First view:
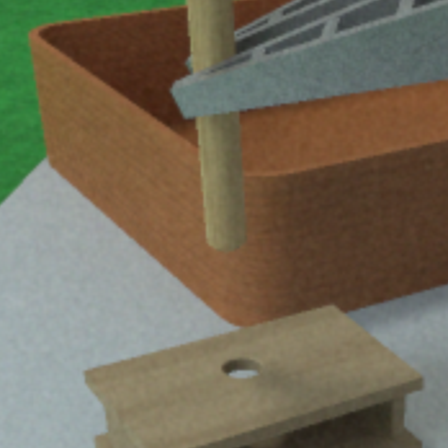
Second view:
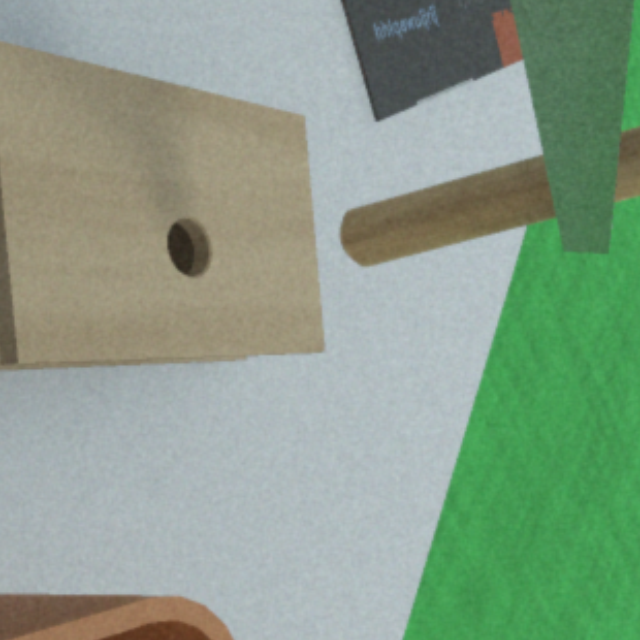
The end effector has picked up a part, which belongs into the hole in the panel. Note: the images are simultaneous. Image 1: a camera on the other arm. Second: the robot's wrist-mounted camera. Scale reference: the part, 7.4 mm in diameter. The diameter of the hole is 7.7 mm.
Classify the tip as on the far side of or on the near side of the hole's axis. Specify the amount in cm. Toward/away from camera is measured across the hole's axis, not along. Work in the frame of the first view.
far side, 0.2 cm
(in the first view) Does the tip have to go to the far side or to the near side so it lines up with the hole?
near side
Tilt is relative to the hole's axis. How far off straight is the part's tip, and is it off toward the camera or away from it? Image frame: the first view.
7°, away from the camera
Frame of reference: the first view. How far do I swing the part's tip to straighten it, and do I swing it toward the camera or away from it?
7°, toward the camera
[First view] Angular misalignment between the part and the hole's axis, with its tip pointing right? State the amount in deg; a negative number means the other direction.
0
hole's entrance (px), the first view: (242, 367)
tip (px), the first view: (227, 245)
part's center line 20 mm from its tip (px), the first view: (220, 145)
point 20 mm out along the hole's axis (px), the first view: (236, 273)
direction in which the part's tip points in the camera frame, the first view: [-0.05, 0.74, 0.67]
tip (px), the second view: (350, 240)
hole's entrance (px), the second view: (190, 247)
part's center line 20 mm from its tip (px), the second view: (493, 201)
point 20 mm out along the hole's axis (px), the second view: (312, 228)
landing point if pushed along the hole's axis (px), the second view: (194, 262)
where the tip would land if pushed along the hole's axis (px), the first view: (235, 363)
